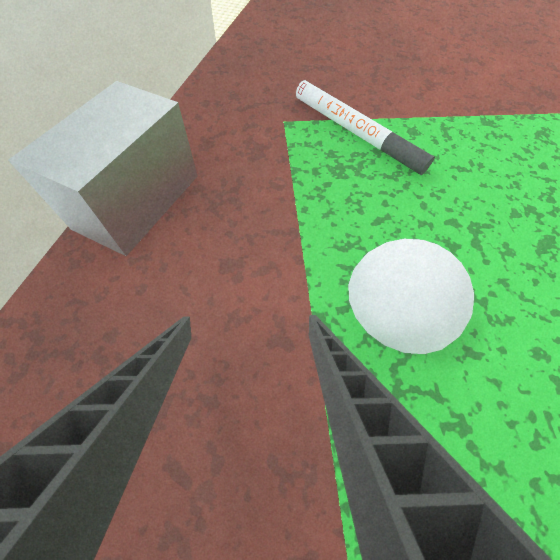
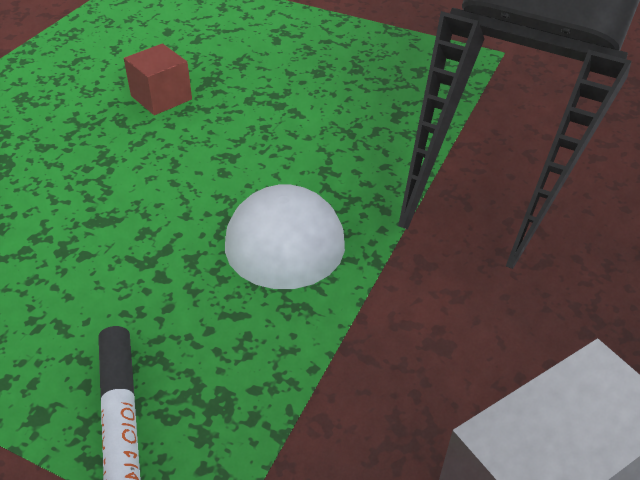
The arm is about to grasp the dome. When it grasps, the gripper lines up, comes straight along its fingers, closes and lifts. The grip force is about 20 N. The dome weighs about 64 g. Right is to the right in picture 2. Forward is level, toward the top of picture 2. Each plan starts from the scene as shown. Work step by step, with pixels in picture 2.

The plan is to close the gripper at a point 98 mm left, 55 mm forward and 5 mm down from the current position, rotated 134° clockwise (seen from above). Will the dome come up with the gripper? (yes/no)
Open fingertips: (240, 199) and (334, 181)
Their height above the table: 18 mm
Way in: a finger hits the dome at (247, 205).
Answer: no

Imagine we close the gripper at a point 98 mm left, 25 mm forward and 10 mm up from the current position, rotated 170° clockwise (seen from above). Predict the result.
Open fingertips: (236, 191) and (335, 215)
Their height above the table: 33 mm
Way in: clear.
The fingers overlap it by 10 mm from their tips.
They meet a corner or a slope.
That's too steep for friction to hold.
Answer: It slips out of the fingers as they lift.
